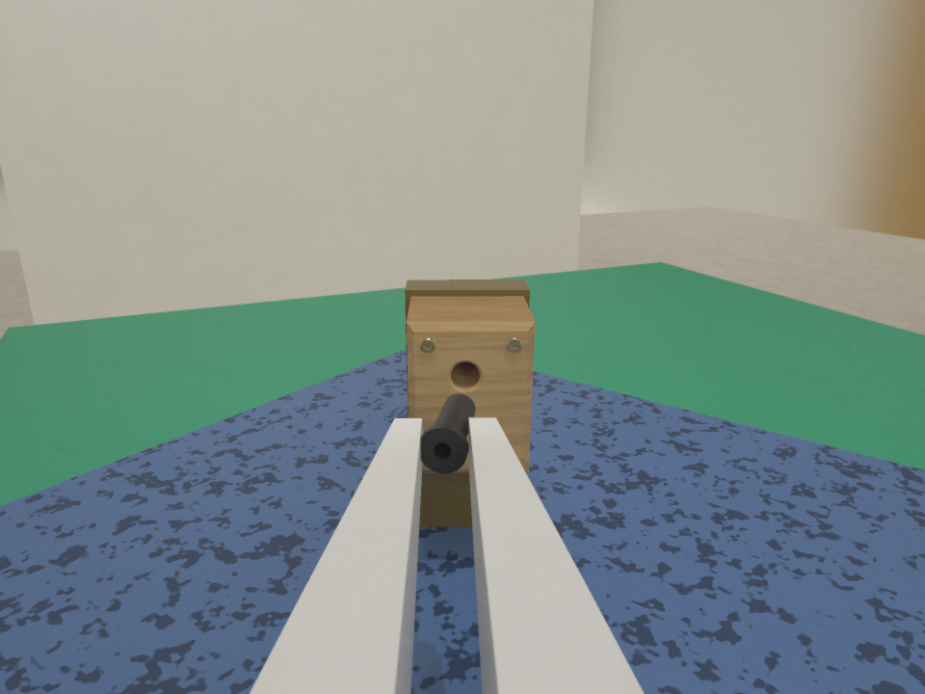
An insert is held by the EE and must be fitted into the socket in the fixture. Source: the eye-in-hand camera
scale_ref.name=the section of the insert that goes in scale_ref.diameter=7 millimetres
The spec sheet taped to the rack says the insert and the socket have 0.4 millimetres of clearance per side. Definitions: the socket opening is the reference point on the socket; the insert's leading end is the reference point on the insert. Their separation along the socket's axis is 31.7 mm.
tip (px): (459, 408)
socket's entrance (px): (465, 376)
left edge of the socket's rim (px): (450, 377)
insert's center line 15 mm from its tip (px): (447, 438)
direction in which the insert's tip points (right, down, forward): [0.16, -0.31, 0.94]
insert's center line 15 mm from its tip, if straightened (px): (461, 440)
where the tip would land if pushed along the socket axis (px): (457, 358)
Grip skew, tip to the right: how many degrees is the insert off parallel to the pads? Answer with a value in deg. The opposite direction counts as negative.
10.5
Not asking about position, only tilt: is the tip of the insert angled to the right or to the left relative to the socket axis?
right
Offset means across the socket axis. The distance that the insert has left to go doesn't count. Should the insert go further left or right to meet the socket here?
right
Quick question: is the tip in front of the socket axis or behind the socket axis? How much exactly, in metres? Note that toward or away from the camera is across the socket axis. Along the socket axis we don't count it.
0.0052 m in front
